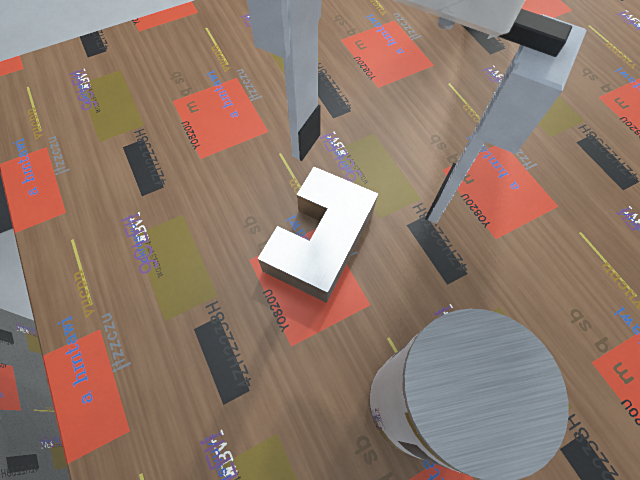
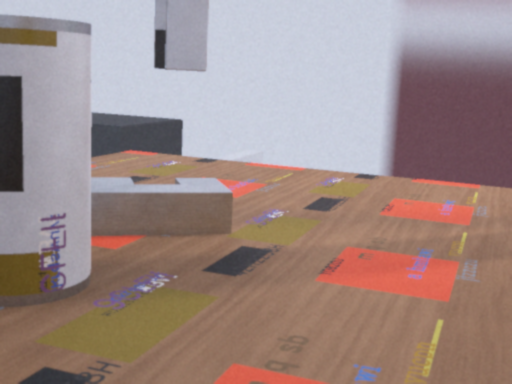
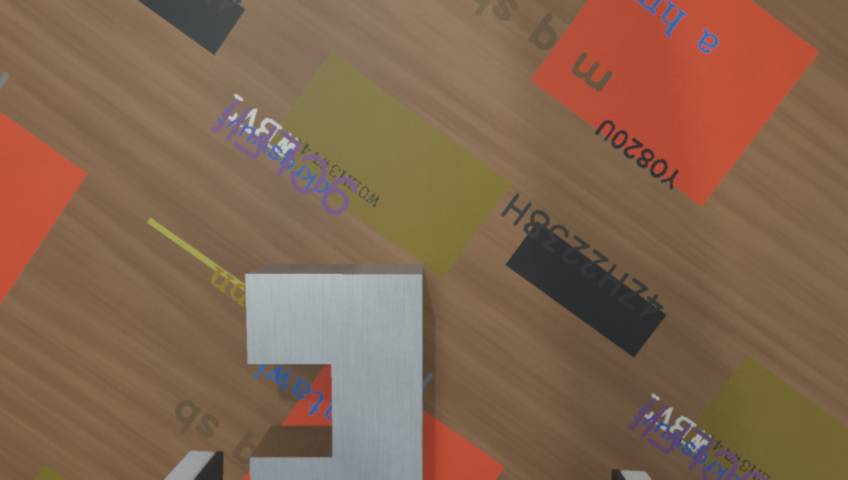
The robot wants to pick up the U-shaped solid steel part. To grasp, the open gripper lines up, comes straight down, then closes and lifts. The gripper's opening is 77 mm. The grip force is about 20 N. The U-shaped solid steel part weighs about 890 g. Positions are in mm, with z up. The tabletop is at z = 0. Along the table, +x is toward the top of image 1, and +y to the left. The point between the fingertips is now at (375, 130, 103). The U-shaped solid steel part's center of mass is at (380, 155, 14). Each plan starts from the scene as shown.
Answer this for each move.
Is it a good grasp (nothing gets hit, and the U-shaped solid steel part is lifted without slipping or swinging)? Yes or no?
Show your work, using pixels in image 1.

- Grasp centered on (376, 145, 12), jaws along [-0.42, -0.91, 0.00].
Open fingertips: (291, 221) and (381, 258)
Their height above the table: 12 mm
Way in: clear.
The fingers overlap it by 15 mm from their tips.
Width at the pads: 29 mm
Once gripped, the pads press on it head-on.
Weight: about 890 g
Center of mass: (323, 234), 11 mm horizontally from the middle of where it's gripped
The pads can hold that.
Answer: Yes

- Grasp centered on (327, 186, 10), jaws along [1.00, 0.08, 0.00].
Open fingertips: (279, 253) and (283, 356)
Their height above the table: 10 mm
Way in: a finger hits the U-shaped solid steel part at (266, 245).
Answer: No
